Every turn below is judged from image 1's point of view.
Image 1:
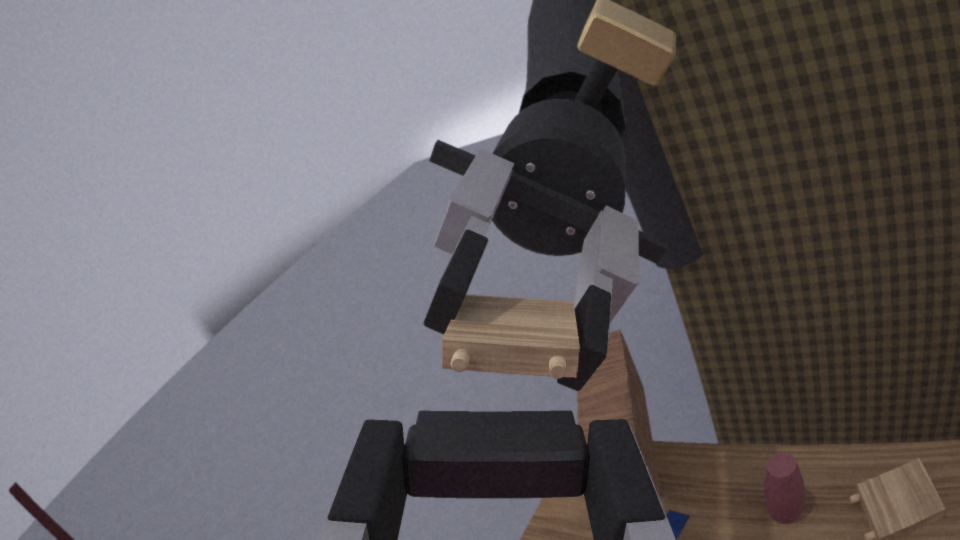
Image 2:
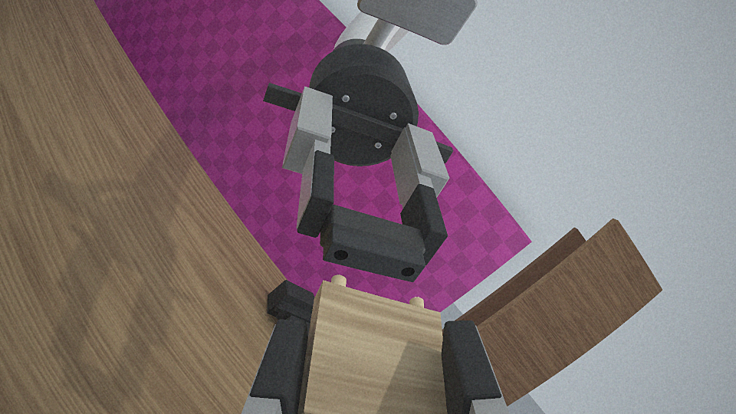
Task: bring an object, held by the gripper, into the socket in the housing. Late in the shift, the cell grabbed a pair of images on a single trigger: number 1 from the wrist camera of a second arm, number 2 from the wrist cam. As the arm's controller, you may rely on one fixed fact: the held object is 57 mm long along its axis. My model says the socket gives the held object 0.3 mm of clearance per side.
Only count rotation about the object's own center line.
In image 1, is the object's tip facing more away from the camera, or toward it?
Toward
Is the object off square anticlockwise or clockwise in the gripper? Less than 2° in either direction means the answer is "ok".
Anticlockwise
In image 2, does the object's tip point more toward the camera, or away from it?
Away
